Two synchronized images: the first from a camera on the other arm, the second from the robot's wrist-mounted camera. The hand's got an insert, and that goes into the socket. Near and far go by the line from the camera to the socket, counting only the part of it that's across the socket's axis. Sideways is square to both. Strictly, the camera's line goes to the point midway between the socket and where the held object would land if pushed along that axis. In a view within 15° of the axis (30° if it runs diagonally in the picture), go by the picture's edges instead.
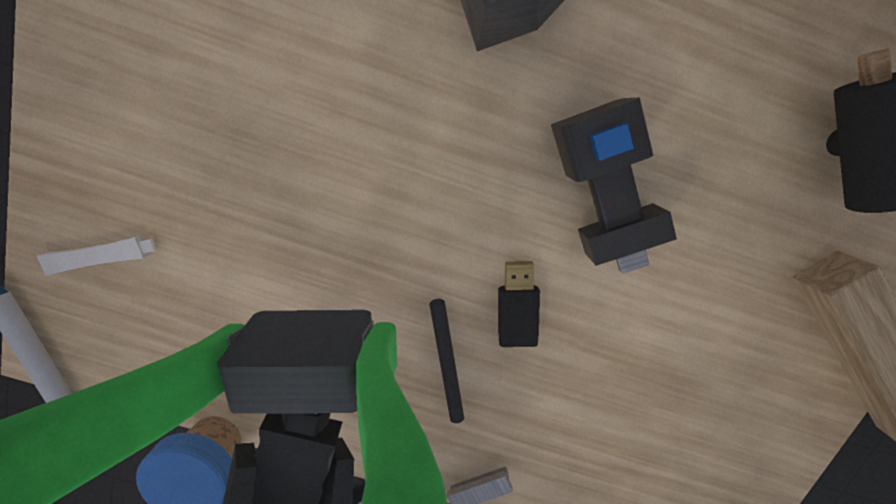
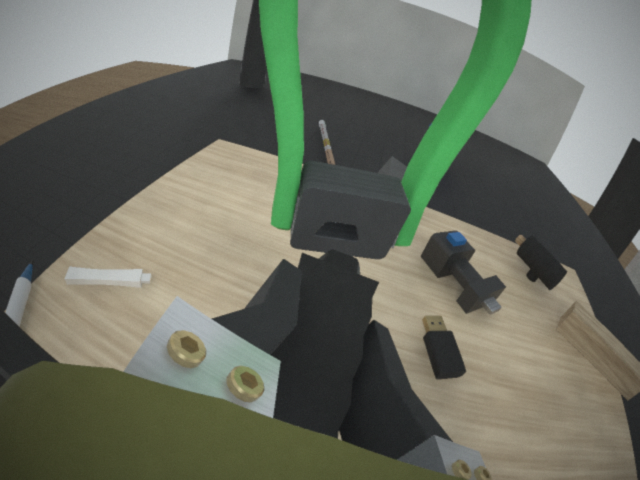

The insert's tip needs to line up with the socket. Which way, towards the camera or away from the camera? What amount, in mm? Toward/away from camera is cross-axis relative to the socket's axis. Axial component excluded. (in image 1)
0.0 mm
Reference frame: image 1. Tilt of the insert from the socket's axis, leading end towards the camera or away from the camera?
Towards
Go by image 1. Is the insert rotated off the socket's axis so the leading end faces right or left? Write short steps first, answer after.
Leading end at [306, 407]
30 mm back along its center line: [291, 469]
If it were straight, that would be at [319, 473]
The difference has a component of 26.6 px left
At about 3.09 px/mm, that's 26.6 / 3.09 = 8.6 mm
Its back end leans asin(8.6 / 30) = 17° that way, so its leading end points right
Final answer: Right
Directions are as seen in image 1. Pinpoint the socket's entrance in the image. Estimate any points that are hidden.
[301, 374]
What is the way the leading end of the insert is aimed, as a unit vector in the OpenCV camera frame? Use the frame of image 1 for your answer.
[0.30, -0.87, -0.39]
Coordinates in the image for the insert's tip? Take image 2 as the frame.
[342, 259]
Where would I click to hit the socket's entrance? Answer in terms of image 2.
[339, 231]
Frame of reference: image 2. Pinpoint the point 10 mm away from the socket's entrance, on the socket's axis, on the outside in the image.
[341, 252]
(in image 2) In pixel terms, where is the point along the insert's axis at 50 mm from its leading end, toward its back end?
[291, 404]
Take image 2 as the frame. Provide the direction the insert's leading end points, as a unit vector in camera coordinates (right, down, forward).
[0.28, -0.65, 0.71]
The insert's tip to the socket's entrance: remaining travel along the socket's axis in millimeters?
13.2 mm
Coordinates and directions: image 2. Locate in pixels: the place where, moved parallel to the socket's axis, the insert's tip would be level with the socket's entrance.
[339, 231]
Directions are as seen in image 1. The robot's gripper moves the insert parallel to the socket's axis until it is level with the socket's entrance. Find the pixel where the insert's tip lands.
[301, 374]
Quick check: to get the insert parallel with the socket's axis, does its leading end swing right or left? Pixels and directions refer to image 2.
Left
